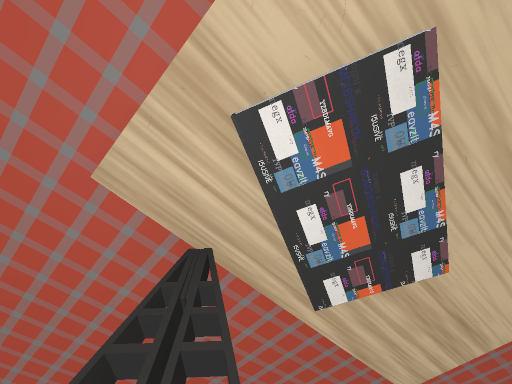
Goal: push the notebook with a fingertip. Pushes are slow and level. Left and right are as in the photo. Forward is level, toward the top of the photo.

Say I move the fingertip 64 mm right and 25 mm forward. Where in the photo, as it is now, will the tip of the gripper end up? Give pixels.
(314, 217)

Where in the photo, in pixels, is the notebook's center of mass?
(354, 203)

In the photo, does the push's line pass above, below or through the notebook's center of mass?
Through it

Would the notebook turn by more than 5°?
No

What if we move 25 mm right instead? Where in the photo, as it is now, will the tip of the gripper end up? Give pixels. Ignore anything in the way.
(243, 255)
